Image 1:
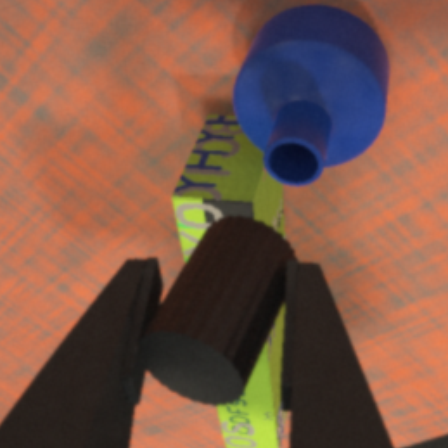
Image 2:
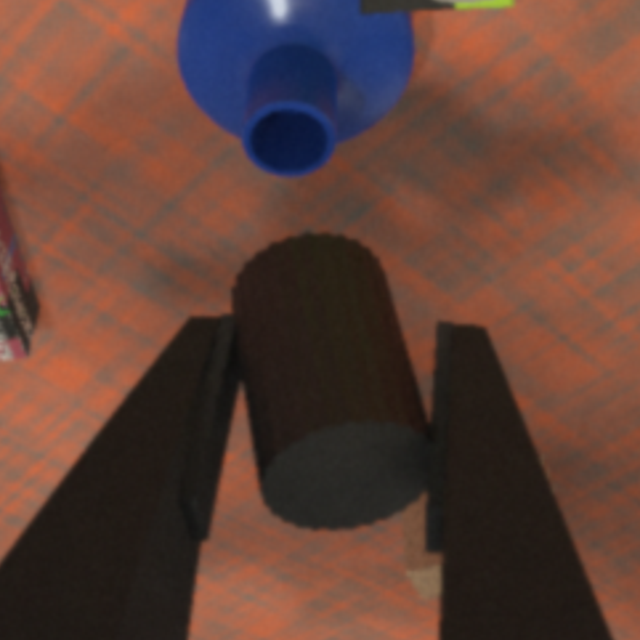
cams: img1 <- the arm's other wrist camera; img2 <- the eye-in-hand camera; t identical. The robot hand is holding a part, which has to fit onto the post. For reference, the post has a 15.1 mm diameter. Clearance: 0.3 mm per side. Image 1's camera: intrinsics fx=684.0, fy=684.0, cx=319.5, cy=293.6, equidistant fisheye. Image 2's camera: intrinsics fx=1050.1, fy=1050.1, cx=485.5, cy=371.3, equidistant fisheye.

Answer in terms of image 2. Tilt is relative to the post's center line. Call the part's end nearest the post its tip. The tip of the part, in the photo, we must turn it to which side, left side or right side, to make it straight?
right
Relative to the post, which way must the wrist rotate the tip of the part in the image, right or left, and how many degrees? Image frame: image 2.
Right, 9 degrees
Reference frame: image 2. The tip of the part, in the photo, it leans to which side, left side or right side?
left
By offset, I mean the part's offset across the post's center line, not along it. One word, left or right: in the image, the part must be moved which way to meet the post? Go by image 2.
left
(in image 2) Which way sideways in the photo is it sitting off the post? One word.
right
